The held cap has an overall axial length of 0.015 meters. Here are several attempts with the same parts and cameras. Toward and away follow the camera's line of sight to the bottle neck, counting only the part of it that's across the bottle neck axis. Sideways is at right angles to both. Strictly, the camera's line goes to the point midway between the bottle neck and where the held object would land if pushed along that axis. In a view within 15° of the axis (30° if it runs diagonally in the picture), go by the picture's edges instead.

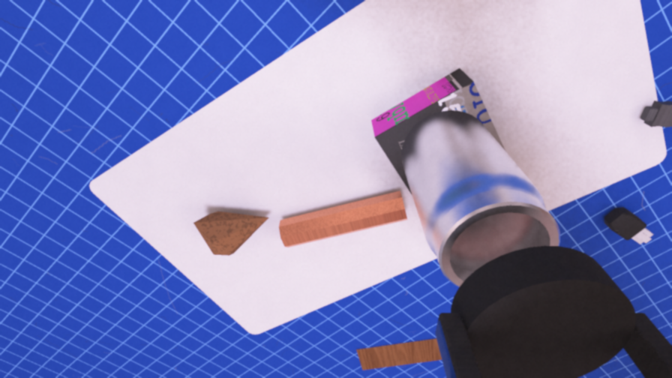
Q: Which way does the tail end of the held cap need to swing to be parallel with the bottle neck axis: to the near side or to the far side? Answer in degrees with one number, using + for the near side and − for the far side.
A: 0

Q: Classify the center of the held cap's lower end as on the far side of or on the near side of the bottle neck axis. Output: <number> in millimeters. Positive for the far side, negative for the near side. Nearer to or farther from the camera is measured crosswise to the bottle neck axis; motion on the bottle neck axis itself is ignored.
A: 0.0

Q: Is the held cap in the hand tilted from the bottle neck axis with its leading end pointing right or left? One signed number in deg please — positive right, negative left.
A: 0

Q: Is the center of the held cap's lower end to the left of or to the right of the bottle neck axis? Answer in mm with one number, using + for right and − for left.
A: 0.0

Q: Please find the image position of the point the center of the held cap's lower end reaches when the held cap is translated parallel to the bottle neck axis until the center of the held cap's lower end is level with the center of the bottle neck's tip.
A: (499, 252)

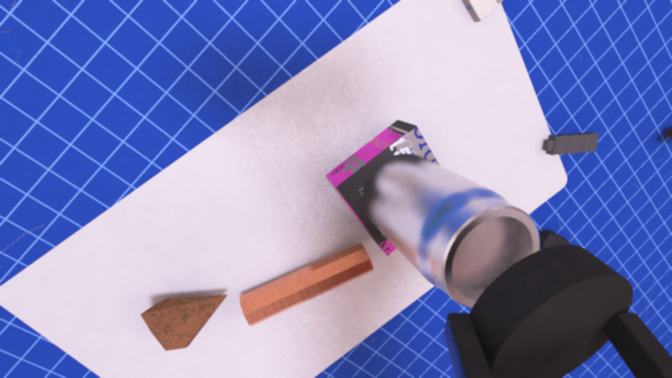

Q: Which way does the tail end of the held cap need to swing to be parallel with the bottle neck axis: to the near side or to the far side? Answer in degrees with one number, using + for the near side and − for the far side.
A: 10

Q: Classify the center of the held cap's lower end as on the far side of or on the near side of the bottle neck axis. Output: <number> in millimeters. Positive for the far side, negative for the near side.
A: -6.6

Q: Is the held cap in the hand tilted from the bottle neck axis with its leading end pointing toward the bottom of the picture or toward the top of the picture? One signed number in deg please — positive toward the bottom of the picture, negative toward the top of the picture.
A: -8

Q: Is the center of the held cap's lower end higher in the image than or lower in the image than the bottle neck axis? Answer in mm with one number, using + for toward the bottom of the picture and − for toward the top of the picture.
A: 5.4

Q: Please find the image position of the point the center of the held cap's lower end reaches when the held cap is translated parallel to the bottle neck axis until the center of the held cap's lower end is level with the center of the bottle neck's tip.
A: (476, 263)
